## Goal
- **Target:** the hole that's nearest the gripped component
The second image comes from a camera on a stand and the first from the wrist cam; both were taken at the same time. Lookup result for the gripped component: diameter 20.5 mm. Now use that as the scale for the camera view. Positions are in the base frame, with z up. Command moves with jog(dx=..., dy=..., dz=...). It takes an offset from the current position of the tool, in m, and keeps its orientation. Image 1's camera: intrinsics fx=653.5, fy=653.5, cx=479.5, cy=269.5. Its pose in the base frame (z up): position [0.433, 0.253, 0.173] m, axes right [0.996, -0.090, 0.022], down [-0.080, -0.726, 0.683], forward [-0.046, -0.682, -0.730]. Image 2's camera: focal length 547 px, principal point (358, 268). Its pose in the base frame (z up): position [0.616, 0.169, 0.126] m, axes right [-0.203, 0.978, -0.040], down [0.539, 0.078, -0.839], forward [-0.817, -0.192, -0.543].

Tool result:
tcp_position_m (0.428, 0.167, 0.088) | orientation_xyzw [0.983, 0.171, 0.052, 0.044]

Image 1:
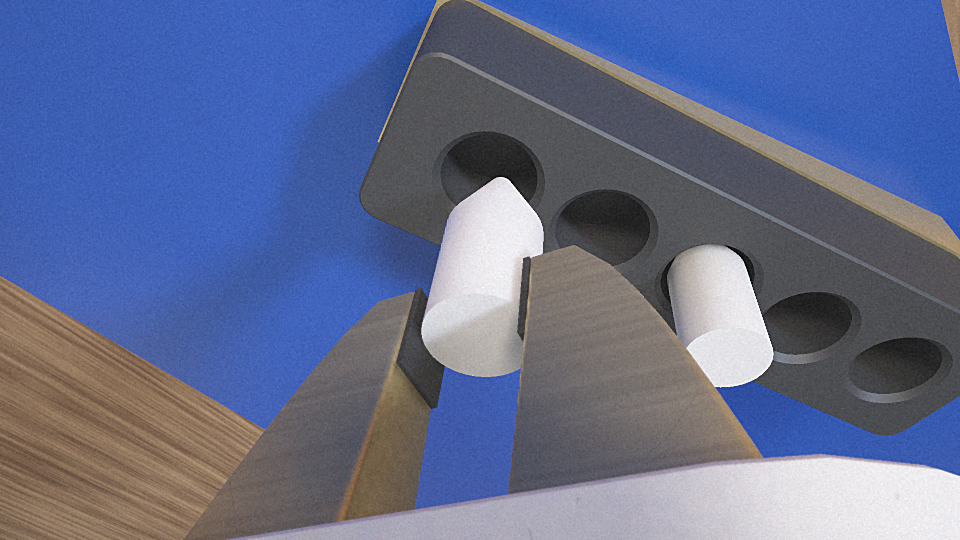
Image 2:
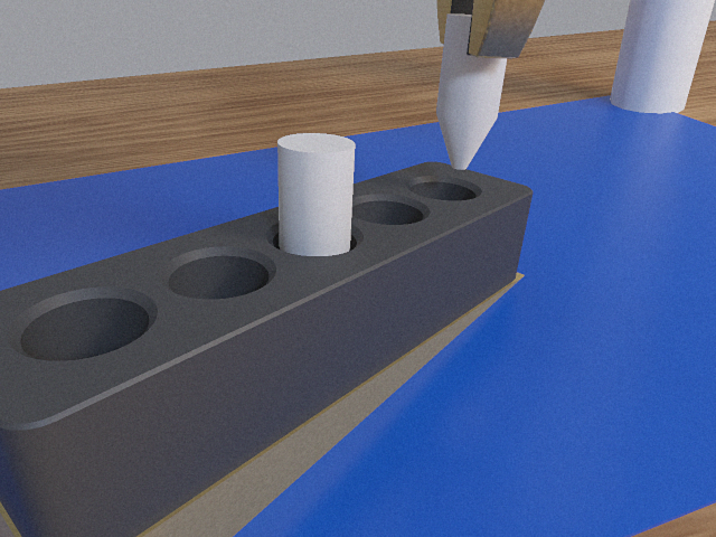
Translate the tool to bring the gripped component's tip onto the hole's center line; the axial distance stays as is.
jog(dx=-0.004, dy=-0.005, dz=0.000)
